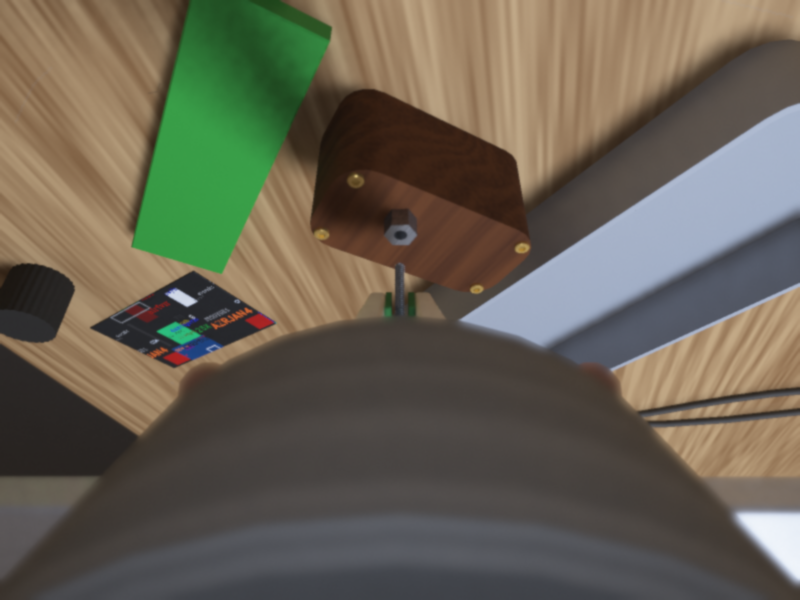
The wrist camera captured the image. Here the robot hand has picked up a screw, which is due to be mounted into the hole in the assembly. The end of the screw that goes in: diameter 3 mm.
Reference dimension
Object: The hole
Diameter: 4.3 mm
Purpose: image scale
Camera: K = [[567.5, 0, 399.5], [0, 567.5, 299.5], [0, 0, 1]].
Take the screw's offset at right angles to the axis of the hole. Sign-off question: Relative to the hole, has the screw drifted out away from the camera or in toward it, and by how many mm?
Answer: Out away from the camera, 4.5 mm

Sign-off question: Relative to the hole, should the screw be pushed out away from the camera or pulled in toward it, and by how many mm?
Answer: In toward the camera, 4.5 mm

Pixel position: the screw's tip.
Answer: (399, 265)

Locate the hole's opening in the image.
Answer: (400, 235)

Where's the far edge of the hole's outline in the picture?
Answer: (400, 239)

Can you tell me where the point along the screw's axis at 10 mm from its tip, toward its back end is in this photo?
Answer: (399, 291)

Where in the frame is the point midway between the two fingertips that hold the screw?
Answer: (399, 311)

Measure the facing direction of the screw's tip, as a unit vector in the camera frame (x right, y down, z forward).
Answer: [0.00, -0.81, 0.58]

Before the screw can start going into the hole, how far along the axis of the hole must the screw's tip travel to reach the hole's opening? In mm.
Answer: 8.5 mm

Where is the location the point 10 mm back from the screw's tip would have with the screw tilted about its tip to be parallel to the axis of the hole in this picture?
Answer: (399, 291)

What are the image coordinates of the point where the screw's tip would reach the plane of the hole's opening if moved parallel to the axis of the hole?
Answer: (399, 244)
